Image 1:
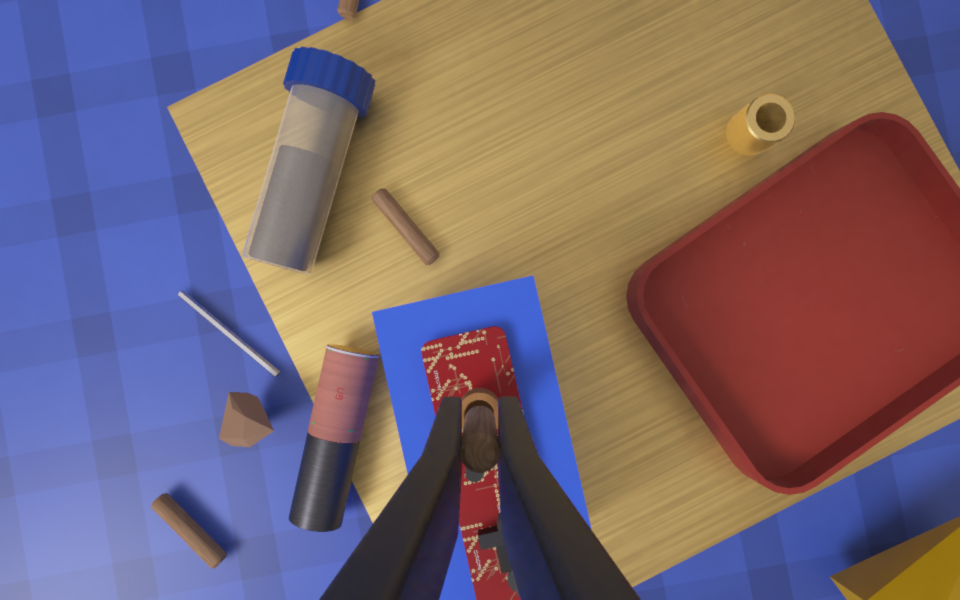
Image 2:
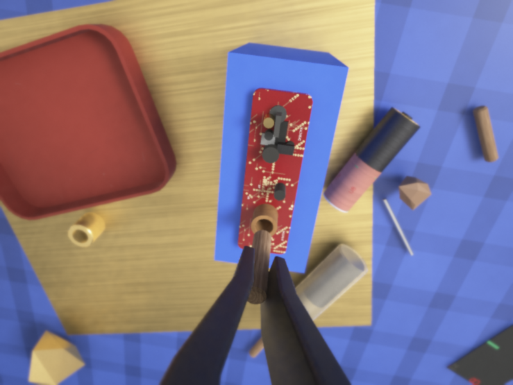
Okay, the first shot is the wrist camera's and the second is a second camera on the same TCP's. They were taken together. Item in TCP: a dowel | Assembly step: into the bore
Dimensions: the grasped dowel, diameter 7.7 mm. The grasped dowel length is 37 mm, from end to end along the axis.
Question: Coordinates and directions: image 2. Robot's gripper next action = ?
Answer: It's lined up and straight, so push it straight in.
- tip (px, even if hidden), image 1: [480, 420]
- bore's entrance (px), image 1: [479, 415]
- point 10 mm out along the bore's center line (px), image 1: [479, 421]
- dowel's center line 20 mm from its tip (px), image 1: [480, 436]
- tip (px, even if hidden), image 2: [262, 236]
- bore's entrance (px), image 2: [264, 226]
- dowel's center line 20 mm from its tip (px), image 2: [258, 265]
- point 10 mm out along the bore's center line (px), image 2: [262, 239]
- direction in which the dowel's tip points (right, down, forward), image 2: [0.08, -0.44, 0.89]
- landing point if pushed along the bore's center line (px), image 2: [263, 226]
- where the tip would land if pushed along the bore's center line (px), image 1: [480, 415]
